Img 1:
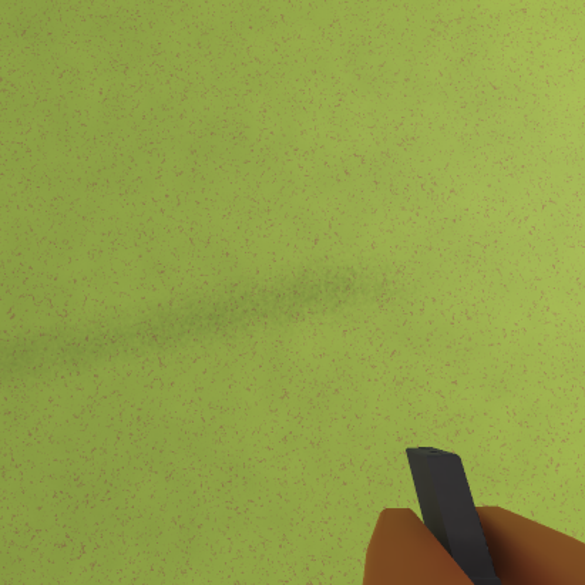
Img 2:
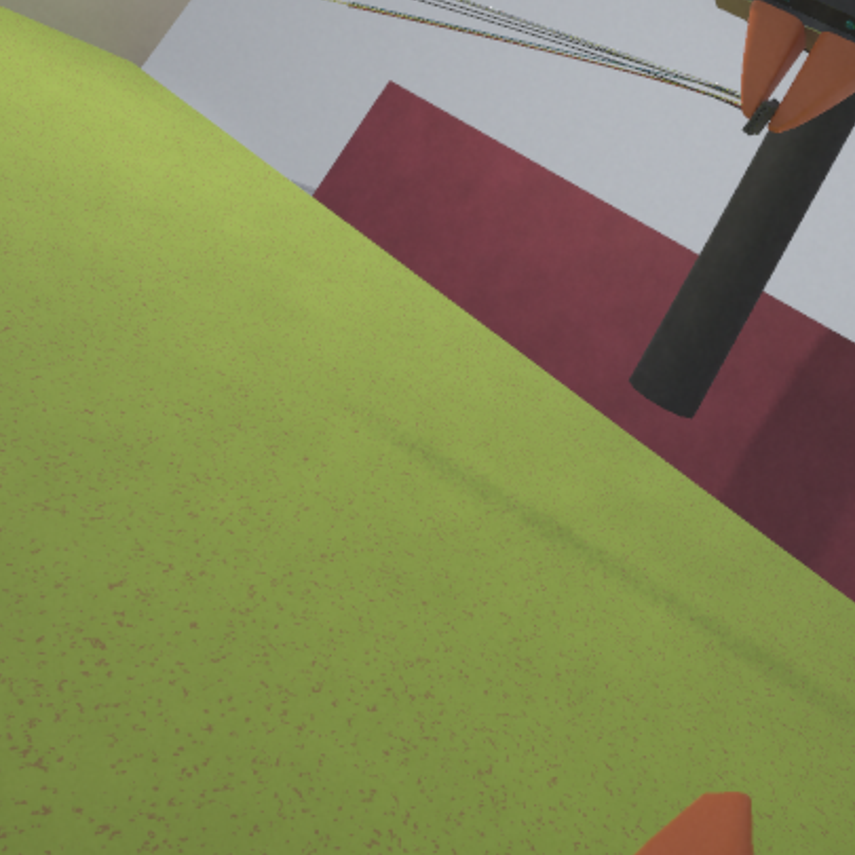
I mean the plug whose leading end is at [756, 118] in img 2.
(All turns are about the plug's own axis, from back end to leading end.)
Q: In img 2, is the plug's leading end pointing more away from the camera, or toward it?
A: Toward
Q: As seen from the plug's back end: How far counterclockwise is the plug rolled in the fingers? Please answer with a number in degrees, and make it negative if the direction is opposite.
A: 14.9
